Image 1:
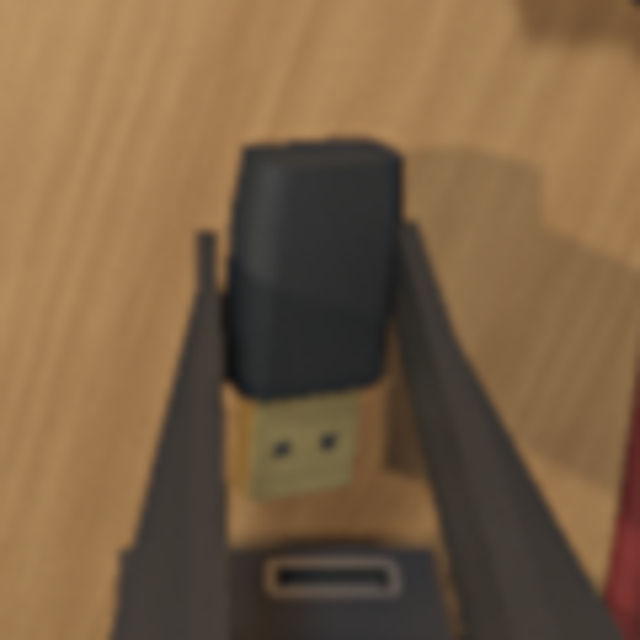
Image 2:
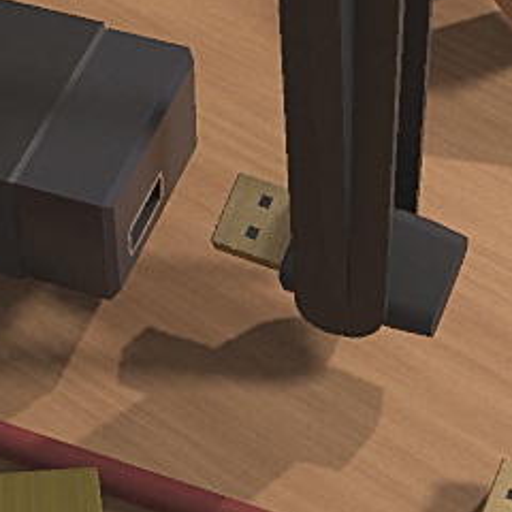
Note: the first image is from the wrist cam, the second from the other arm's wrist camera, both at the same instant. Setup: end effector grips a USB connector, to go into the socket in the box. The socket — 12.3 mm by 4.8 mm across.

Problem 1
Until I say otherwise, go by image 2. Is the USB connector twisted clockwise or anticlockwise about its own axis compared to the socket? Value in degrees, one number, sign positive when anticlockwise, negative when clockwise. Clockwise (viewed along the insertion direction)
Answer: 24.1
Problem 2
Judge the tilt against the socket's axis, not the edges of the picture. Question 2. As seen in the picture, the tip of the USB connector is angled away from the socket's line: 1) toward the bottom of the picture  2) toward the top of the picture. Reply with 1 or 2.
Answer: 2
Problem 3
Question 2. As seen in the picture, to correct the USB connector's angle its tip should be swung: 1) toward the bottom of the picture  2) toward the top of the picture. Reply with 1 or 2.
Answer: 1
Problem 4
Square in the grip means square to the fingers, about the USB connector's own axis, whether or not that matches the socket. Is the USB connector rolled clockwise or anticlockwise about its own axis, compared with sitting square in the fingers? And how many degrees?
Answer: anticlockwise, 24.3 degrees
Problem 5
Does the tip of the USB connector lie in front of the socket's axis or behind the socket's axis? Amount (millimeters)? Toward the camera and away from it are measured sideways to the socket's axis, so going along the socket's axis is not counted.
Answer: behind, 2.9 mm
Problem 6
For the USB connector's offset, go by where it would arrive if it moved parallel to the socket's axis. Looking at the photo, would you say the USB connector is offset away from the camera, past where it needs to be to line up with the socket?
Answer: Yes
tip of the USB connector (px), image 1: (290, 484)
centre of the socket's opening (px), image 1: (332, 577)
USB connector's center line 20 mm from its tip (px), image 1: (307, 306)
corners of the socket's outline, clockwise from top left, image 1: (273, 564), (387, 564), (392, 590), (275, 590)
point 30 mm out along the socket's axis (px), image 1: (344, 322)
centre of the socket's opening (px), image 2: (145, 213)
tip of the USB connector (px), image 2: (226, 209)
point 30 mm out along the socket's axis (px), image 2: (331, 264)
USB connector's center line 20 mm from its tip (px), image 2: (348, 252)
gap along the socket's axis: 11.5 mm
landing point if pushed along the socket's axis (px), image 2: (157, 191)
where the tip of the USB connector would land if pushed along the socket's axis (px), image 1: (287, 578)
